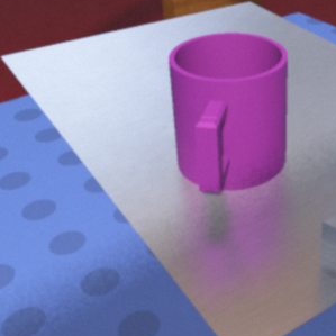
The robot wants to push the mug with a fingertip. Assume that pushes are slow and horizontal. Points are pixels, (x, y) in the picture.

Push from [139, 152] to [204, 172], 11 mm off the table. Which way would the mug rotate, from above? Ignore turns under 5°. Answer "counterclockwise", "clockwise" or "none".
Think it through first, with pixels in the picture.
In the picture, it goes mostly right.
The center of mass is at [229, 121]. Projected to the push's height, it's at [230, 149].
The push's line passes below the center of mass.
Pushing right, below the center of mass, turns it counterclockwise.
Answer: counterclockwise
